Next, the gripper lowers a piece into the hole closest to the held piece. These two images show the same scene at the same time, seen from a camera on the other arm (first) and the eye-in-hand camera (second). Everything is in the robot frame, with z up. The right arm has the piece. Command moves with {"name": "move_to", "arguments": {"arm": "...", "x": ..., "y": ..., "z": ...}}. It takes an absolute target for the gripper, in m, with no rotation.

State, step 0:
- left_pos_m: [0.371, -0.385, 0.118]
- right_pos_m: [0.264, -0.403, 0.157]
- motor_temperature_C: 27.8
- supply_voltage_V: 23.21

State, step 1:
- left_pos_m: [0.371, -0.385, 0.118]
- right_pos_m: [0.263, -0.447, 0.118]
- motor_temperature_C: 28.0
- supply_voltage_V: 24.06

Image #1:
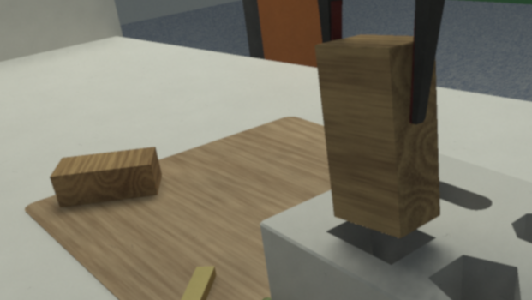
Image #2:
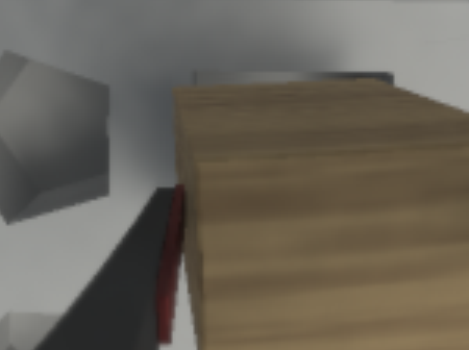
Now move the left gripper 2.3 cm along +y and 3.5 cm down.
{"name": "move_to", "arguments": {"arm": "left", "x": 0.371, "y": -0.362, "z": 0.083}}
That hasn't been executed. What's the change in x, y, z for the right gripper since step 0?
[-0.001, -0.044, -0.039]
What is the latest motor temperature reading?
28.0 C
